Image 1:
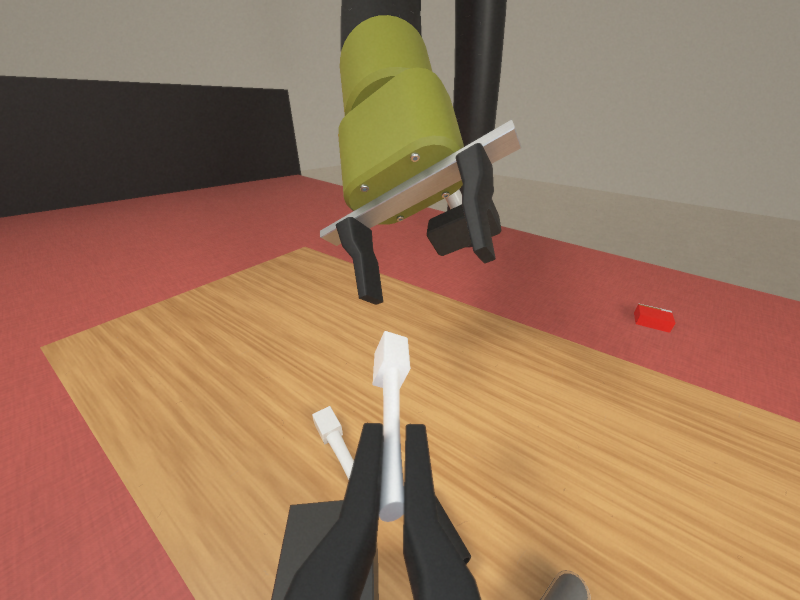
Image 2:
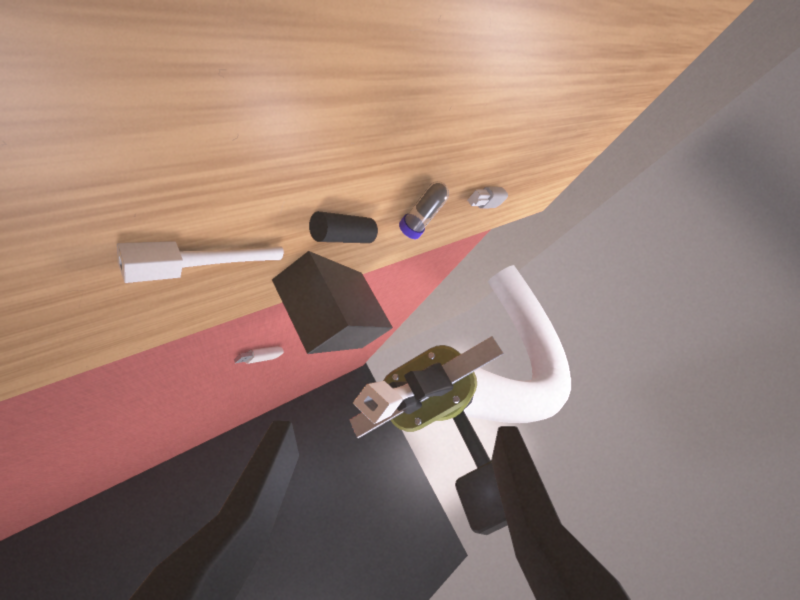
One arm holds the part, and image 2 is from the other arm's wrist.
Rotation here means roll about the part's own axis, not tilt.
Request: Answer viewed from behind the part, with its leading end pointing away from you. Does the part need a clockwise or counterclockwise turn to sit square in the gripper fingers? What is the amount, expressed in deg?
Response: 22 degrees counterclockwise
